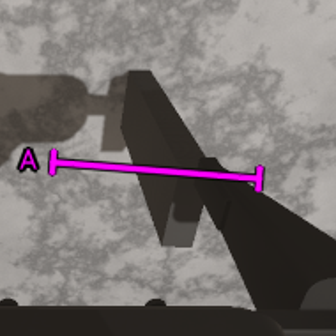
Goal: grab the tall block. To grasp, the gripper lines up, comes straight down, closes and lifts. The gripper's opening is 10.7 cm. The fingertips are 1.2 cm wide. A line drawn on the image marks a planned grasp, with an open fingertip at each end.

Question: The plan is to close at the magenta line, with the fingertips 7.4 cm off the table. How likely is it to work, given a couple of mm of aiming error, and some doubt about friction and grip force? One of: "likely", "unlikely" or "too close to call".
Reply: likely
